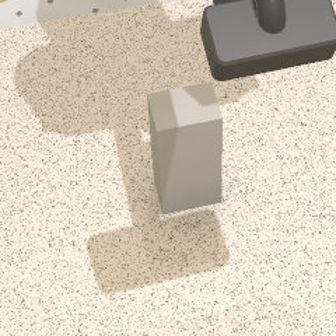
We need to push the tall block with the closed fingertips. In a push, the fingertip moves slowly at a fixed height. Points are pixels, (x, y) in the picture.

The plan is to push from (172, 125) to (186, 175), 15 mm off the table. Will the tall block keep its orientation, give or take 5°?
Yes.
